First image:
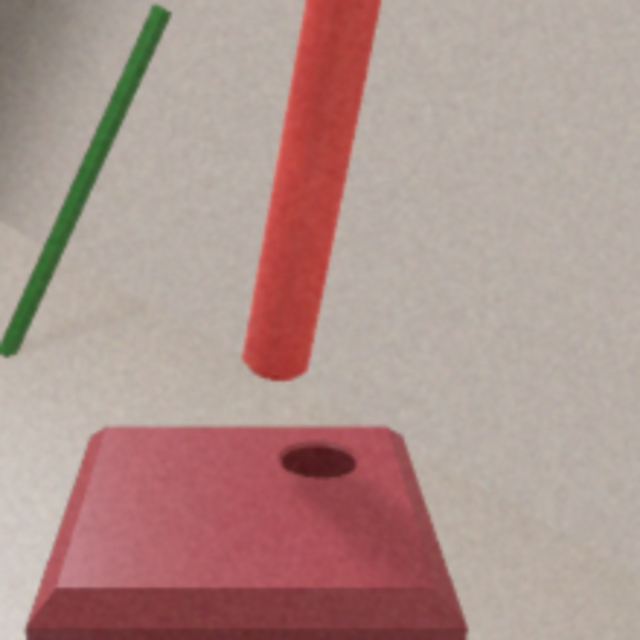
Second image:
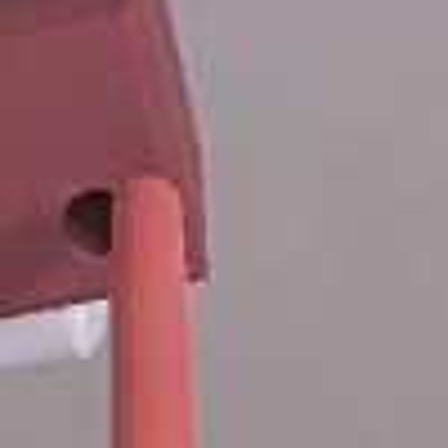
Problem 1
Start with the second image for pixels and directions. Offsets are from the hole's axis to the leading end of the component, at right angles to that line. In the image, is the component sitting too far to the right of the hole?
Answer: Yes

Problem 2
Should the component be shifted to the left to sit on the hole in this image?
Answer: Yes

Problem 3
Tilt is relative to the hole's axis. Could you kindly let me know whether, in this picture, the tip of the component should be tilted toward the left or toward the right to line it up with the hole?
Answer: The tip should be tilted toward the right.

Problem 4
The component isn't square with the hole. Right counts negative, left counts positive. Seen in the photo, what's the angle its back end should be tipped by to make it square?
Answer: 2.4°

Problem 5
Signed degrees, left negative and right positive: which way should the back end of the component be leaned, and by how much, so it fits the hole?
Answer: -2.4°

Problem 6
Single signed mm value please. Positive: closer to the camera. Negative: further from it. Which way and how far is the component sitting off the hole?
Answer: 5.0

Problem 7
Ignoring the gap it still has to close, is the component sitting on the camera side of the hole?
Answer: Yes

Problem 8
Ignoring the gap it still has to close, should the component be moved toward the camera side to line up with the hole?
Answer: No

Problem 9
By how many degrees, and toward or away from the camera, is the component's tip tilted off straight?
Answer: 9.3 degrees, toward the camera.

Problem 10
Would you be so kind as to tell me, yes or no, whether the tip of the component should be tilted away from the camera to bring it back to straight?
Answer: Yes

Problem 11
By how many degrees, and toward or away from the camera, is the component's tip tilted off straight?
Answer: 9.3 degrees, toward the camera.
